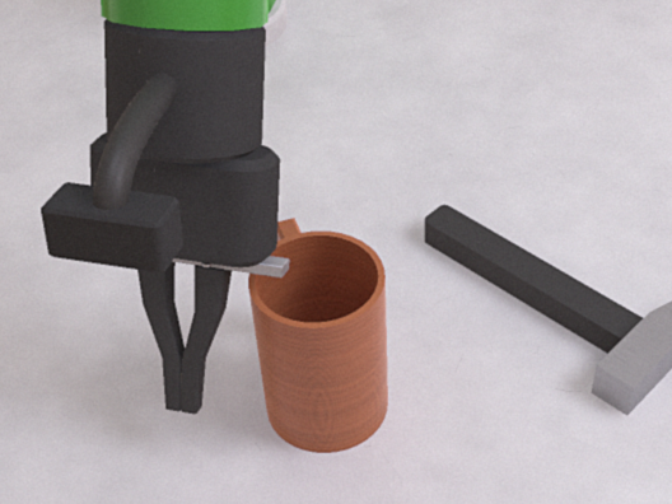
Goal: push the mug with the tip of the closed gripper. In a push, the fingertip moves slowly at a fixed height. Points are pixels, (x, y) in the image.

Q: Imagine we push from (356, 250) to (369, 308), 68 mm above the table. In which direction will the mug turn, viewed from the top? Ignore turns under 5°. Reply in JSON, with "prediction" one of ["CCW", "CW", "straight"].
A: {"prediction": "CW"}
